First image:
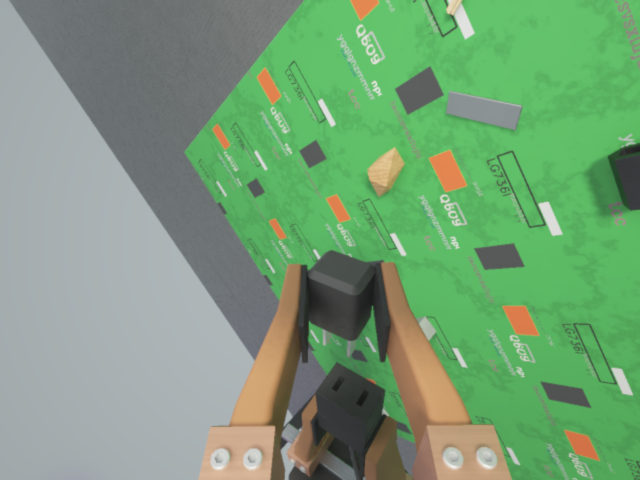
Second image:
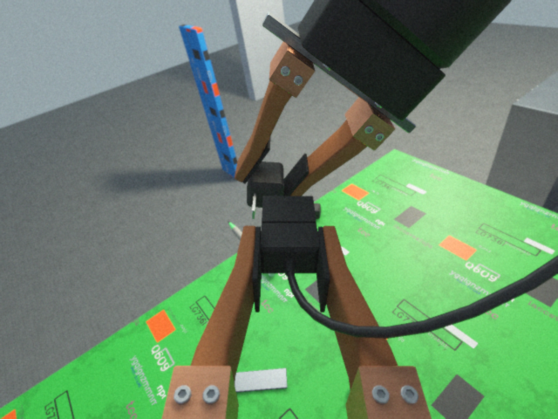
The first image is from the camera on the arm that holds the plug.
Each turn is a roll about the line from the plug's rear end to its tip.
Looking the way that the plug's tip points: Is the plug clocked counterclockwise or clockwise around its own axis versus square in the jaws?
clockwise
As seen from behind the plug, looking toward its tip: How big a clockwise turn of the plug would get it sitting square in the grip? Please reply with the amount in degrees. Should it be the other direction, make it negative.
-30
